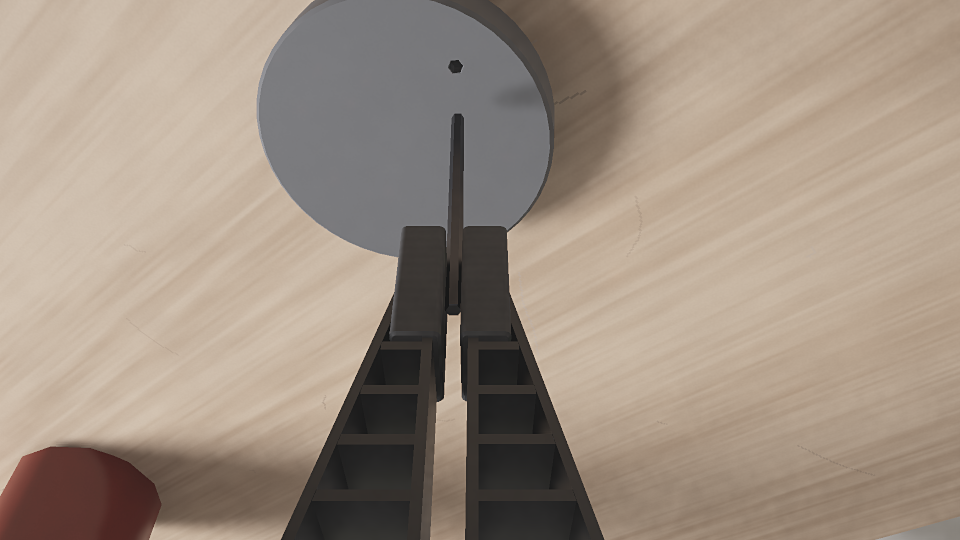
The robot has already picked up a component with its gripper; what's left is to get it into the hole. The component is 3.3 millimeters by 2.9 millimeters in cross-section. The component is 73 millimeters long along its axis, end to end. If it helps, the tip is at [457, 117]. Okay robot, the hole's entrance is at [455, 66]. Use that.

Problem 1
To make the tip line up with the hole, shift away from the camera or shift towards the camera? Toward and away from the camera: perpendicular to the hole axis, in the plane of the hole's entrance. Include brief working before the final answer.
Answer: Tip at [457, 117], hole at [455, 66]
Gap along the axis ≈ 7.0 mm
Pushed straight in, it lands at [460, 105]
Its miss has a component of 35.9 px away from the camera
Scale that way ≈ 3.51 px/mm
Offset = 35.9 / 3.51 = 10.2 mm
Answer: Towards
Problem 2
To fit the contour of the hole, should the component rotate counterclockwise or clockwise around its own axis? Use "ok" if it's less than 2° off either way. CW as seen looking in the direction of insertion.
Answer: Counterclockwise
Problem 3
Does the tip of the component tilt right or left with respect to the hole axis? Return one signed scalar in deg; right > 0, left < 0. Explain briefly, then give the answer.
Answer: Tip at [457, 117]
50 mm back along its center line: [455, 234]
If it were straight, that would be at [429, 228]
The difference has a component of 26.4 px right
At about 4.82 px/mm, that's 26.4 / 4.82 = 5.5 mm
Its back end leans asin(5.5 / 50) = 6° that way, so its tip points left
Answer: -6
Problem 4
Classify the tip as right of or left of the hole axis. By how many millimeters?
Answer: 4.1 mm right
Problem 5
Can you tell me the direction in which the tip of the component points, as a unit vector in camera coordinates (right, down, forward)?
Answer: [-0.01, -0.65, 0.76]
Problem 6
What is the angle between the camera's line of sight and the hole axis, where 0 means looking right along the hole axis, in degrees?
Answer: 24
